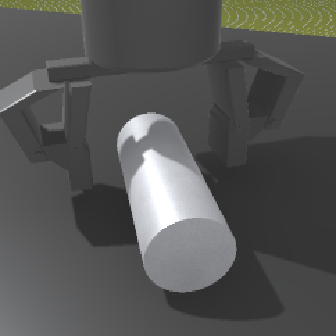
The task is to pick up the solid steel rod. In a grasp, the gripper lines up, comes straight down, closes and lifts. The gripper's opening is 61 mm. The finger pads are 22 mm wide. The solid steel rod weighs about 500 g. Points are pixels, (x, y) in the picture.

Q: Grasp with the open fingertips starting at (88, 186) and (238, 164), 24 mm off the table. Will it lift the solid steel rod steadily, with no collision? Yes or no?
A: No
